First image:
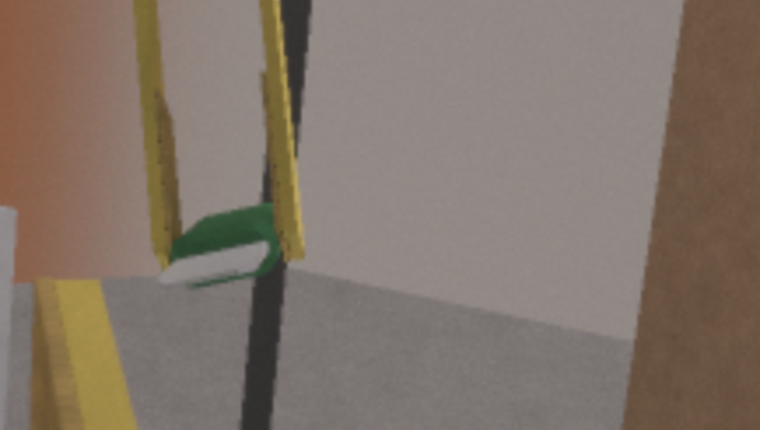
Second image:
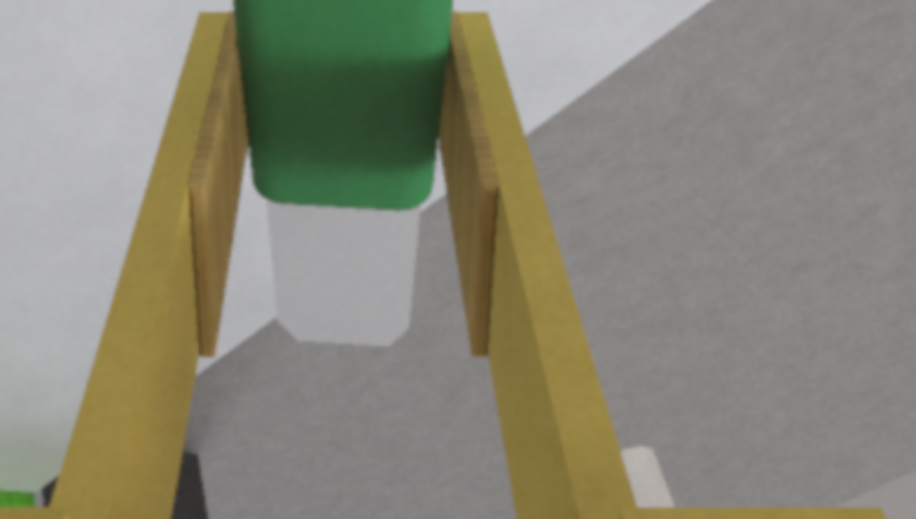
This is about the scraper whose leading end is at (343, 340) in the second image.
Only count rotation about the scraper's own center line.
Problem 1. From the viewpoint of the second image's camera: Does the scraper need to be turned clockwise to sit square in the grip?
no

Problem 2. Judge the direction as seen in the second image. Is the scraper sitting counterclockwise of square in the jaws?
no

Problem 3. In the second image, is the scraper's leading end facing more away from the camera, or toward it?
away

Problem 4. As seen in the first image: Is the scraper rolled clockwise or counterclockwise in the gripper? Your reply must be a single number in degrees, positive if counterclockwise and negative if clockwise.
4.0

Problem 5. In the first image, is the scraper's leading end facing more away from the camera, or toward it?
toward
